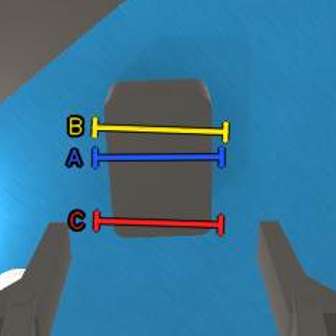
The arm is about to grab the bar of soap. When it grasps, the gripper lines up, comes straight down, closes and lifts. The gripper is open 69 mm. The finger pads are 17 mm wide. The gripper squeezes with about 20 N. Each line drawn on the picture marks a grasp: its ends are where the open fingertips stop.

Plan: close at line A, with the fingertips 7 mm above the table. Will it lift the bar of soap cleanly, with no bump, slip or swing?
Yes
